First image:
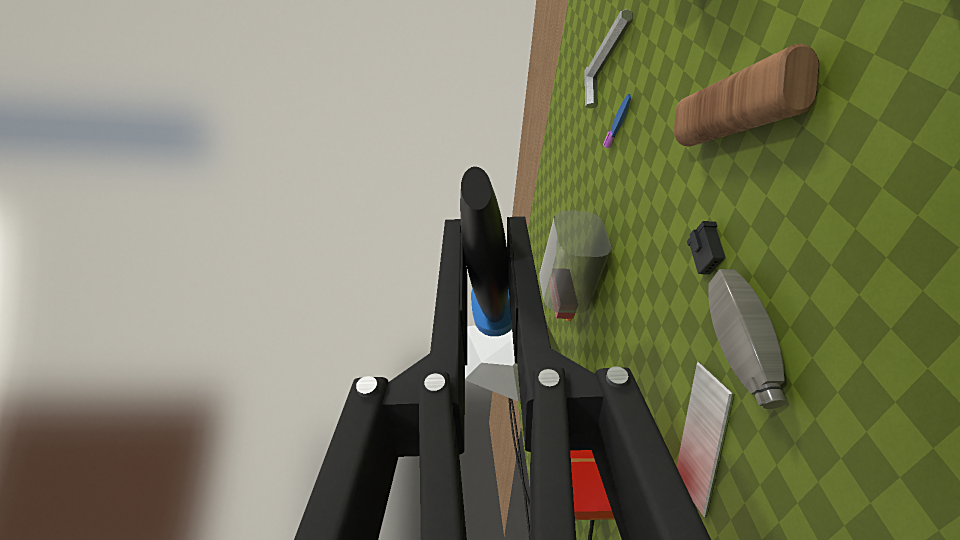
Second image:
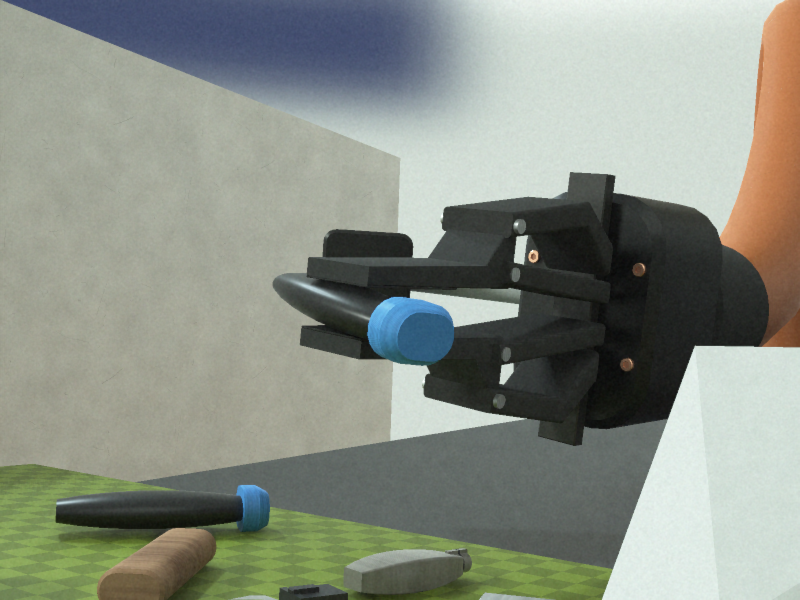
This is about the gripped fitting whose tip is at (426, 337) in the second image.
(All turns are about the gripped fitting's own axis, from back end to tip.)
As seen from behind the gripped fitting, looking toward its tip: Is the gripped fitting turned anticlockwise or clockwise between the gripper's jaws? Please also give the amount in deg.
4 degrees anticlockwise

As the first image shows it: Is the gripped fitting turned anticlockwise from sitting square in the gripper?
yes

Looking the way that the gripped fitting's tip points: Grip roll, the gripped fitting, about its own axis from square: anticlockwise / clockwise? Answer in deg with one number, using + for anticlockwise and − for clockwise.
4

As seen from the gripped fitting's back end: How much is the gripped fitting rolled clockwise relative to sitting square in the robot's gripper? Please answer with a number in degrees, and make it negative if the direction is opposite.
-4
